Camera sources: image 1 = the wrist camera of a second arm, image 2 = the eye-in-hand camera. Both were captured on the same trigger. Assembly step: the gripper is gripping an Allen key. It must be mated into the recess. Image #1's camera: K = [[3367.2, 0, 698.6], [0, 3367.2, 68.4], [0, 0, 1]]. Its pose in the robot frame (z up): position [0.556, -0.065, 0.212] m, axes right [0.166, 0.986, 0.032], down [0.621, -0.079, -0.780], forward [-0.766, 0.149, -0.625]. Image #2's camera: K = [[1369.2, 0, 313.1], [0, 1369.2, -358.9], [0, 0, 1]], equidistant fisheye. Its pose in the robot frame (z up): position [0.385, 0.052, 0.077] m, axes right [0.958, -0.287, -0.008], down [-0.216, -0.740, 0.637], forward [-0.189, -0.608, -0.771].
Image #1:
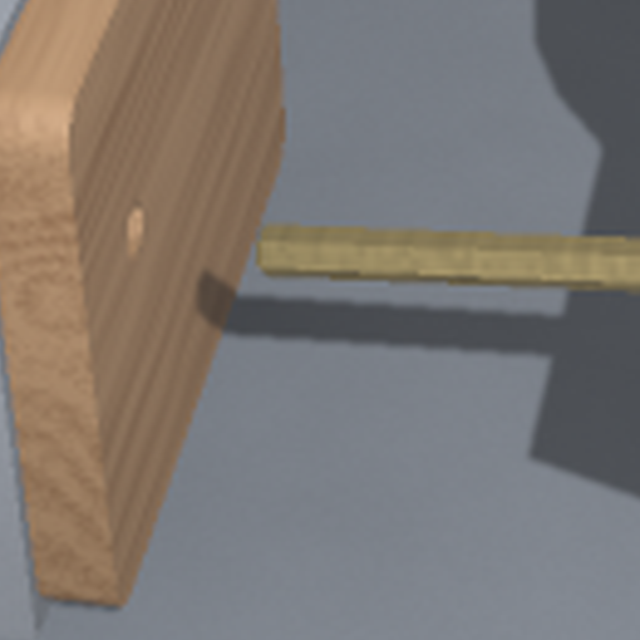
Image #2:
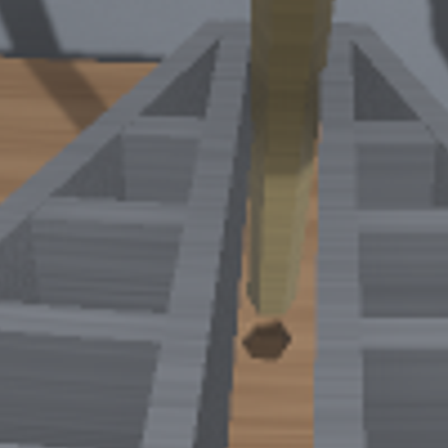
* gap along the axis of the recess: 11 mm
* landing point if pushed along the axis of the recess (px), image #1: (132, 235)
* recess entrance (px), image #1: (135, 229)
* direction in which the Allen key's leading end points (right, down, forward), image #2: [-0.05, 0.68, 0.73]
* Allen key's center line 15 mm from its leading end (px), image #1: (439, 257)
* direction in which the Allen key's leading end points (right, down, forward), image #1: [-0.98, -0.03, 0.19]
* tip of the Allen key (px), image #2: (271, 297)
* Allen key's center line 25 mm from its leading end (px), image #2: (277, 210)
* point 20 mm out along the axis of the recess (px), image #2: (259, 256)
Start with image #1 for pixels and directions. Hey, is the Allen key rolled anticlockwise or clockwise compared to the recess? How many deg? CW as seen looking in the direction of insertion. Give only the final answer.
clockwise, 0.5°
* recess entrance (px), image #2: (265, 338)
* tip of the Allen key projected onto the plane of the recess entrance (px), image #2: (274, 339)
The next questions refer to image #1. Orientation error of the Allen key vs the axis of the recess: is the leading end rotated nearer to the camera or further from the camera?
further
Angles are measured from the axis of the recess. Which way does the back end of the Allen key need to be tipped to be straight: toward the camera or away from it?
The back end needs to be tipped away from the camera.
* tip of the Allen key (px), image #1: (262, 250)
